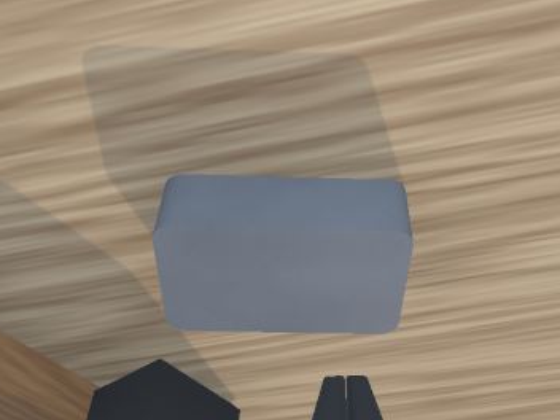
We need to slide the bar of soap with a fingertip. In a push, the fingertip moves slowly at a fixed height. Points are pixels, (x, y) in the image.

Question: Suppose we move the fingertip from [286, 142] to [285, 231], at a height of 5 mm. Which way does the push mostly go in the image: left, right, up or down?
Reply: down

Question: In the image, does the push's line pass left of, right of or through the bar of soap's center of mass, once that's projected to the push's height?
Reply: Through it

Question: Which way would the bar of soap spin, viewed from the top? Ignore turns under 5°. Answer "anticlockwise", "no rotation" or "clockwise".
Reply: no rotation
